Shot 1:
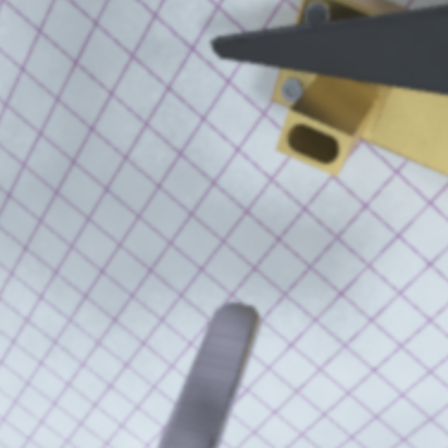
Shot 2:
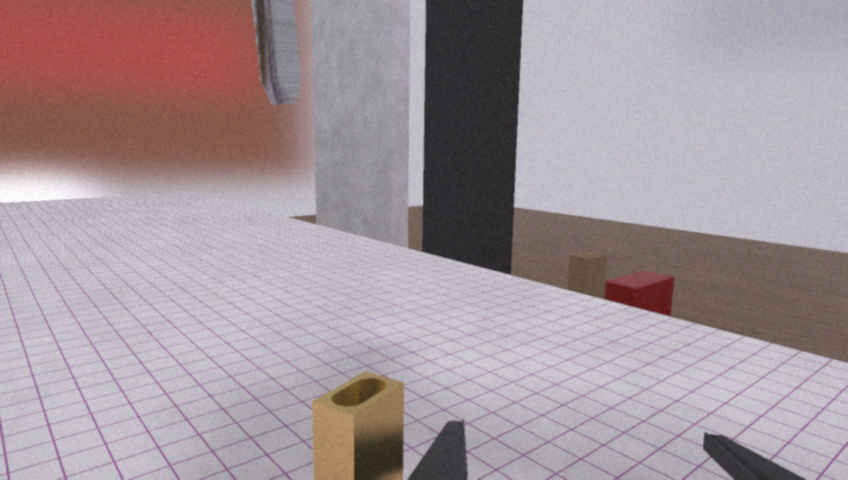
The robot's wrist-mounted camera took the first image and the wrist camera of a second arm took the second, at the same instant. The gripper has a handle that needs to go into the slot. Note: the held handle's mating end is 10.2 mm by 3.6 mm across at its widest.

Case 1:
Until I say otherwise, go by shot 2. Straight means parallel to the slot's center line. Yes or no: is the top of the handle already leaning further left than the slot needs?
yes

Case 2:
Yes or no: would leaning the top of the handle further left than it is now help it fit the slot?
no

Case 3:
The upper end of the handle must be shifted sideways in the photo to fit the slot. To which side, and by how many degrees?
Right, 4.2°

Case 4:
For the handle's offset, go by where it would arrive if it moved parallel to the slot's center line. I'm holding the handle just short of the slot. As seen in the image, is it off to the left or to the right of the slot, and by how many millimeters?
To the left, 13 mm

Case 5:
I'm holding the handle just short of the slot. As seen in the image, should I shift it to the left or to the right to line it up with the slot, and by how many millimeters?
To the right, 13 mm

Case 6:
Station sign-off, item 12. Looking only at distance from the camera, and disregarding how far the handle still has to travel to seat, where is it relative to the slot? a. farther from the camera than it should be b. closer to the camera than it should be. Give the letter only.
a

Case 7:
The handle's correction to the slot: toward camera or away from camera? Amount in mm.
Toward camera, 7 mm.

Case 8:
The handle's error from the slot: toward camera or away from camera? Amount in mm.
Away from camera, 7 mm.

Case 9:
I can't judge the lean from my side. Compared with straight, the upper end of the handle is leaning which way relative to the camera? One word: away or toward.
toward
